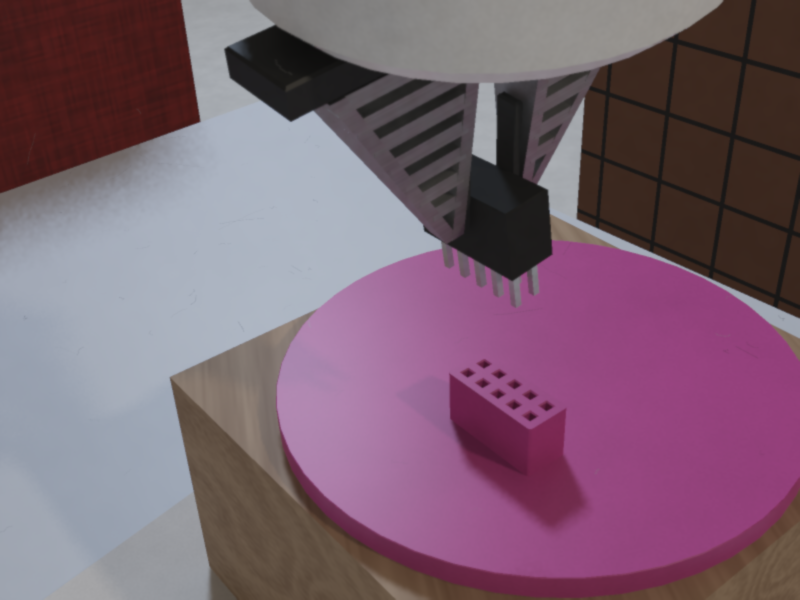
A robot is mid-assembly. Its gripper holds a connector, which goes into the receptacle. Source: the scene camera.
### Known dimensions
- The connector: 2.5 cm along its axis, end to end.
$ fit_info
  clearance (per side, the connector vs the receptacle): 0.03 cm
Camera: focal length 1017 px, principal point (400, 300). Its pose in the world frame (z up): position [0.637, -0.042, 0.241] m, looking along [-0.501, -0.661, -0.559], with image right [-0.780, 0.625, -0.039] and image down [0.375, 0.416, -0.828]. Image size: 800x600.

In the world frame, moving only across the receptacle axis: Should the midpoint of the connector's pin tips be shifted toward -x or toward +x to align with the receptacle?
-x
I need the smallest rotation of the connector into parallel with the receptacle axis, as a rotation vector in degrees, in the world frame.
[0, -8, 0]
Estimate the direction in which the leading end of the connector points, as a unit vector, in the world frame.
[-0.14, 0.00, -0.99]
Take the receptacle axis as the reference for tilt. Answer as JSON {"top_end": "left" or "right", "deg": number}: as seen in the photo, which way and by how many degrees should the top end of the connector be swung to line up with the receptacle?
{"top_end": "right", "deg": 5.8}
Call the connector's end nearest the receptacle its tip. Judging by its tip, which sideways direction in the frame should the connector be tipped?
Left
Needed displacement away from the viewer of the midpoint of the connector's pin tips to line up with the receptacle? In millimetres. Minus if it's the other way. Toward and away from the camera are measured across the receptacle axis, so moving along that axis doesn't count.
1
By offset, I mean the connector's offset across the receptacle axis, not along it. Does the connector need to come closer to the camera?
No.
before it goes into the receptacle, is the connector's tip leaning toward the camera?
no
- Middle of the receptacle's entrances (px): (506, 388)
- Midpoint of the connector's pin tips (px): (490, 278)
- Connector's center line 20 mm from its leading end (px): (481, 199)
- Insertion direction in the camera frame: [0.04, 0.83, 0.56]
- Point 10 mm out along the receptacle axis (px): (507, 353)
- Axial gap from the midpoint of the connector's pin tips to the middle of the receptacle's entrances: 30 mm
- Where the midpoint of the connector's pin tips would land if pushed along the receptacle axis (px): (489, 391)
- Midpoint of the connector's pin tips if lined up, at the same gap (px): (509, 276)
